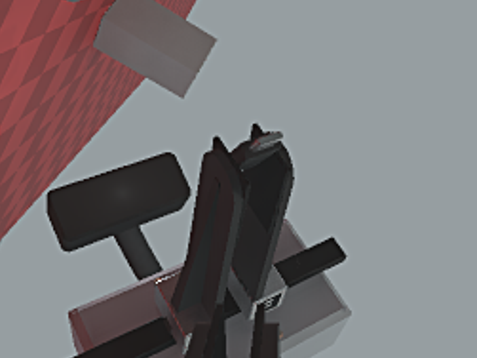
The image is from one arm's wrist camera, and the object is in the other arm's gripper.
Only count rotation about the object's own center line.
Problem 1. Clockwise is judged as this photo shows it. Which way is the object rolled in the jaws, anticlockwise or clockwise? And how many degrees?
0 degrees
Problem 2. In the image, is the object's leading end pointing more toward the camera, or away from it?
toward
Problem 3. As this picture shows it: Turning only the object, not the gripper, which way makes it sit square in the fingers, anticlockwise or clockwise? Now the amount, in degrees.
0 degrees
